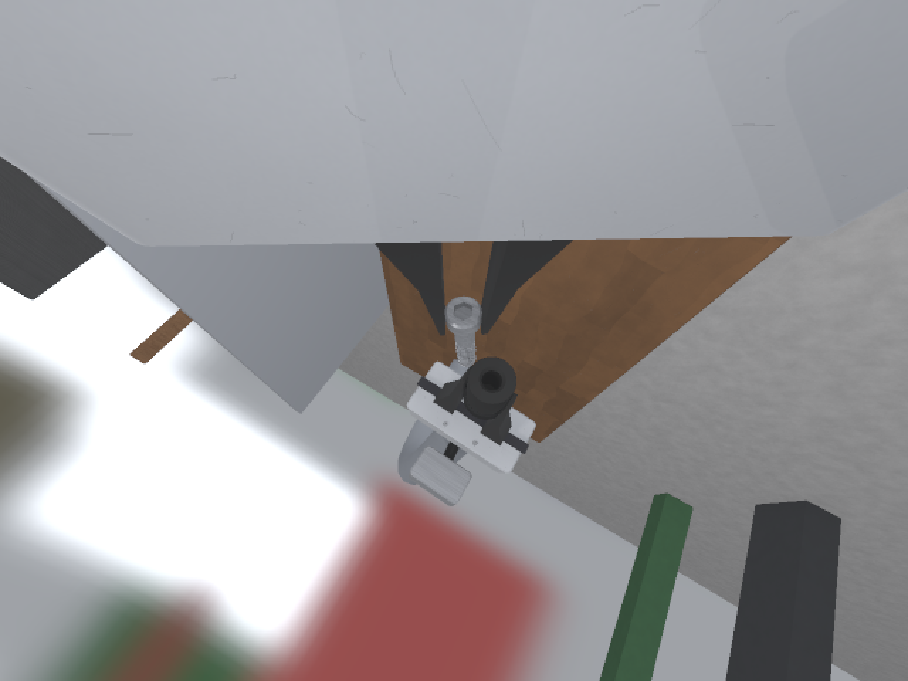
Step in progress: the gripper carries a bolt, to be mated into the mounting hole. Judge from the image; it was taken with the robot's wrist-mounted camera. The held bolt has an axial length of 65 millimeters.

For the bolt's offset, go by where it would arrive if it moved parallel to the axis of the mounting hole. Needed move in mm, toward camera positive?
8.8 mm

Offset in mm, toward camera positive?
-8.8 mm

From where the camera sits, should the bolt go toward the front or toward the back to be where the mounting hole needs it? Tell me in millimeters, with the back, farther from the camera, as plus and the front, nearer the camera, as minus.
-8.8 mm

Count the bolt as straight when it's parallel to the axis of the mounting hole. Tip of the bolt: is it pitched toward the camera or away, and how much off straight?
Toward, 2.6°

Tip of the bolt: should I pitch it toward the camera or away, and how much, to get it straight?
Away, 2.6°

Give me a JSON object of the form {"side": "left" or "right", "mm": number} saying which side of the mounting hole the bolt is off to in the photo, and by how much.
{"side": "left", "mm": 19.3}

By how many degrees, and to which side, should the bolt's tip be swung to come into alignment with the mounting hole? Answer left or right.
4.4 degrees, left

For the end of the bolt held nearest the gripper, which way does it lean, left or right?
left

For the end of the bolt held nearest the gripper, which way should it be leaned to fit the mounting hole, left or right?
right
